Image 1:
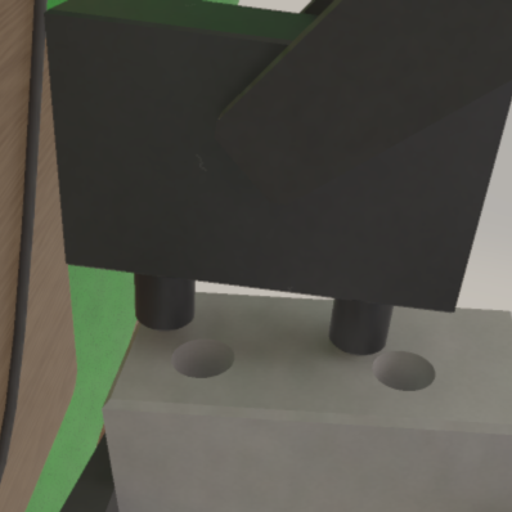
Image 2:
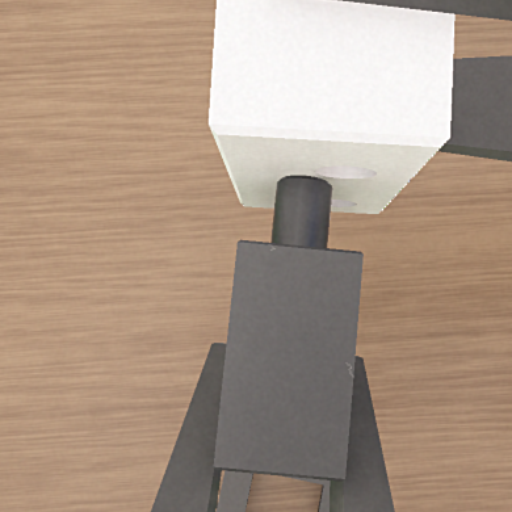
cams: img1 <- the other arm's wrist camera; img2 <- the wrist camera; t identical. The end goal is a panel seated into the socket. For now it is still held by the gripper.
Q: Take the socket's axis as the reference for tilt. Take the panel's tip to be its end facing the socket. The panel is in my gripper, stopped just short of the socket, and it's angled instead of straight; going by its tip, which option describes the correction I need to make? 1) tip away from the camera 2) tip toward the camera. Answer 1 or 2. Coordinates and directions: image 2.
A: 2
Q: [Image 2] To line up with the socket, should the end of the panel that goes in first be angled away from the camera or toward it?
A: toward
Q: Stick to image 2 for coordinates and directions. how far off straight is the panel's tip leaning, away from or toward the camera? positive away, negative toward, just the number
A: +3.9°
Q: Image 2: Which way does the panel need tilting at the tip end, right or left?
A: Left
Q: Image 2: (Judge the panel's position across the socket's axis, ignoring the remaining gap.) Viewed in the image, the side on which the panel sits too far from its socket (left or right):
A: Left
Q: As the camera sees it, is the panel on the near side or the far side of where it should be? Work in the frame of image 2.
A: the far side
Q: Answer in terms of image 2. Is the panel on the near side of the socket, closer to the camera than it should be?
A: No
